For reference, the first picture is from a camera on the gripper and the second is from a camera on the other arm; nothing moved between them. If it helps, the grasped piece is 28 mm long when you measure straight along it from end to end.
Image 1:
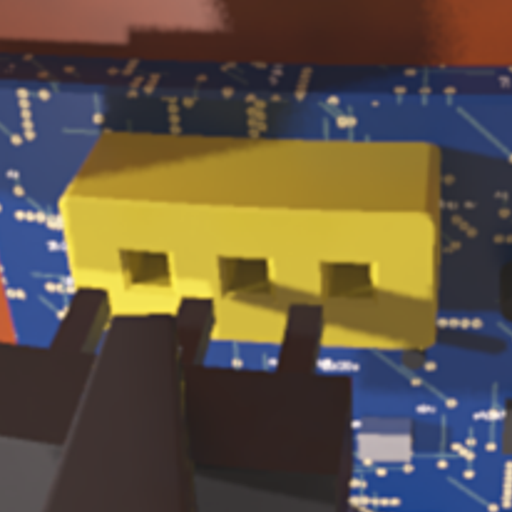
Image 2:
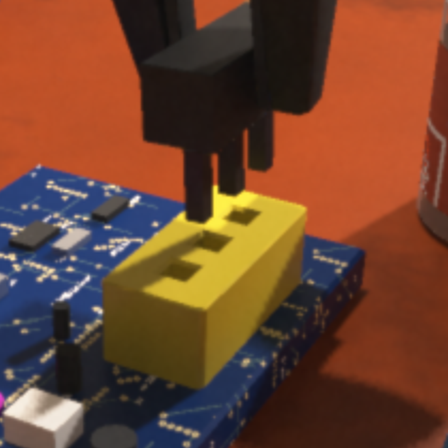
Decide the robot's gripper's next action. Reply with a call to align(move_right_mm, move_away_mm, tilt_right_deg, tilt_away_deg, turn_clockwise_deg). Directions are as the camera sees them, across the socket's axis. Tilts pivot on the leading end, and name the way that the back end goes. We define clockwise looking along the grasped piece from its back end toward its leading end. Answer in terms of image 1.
align(4.1, 0.8, -1, -3, -1)
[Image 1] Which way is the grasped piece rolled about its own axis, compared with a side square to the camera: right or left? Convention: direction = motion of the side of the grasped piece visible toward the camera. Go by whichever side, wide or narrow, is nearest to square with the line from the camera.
left
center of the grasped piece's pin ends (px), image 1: (198, 308)
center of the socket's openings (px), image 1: (246, 279)
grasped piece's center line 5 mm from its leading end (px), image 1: (189, 338)
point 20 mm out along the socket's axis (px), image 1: (212, 392)
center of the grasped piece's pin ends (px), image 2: (231, 191)
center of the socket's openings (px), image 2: (210, 241)
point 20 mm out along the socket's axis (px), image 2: (213, 137)
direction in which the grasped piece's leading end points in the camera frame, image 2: [0.01, 0.84, 0.54]
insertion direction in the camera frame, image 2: [-0.04, 0.83, 0.55]
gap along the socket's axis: 0.0088 m
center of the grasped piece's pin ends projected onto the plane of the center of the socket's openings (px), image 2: (229, 235)
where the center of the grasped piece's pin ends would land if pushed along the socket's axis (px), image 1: (214, 263)
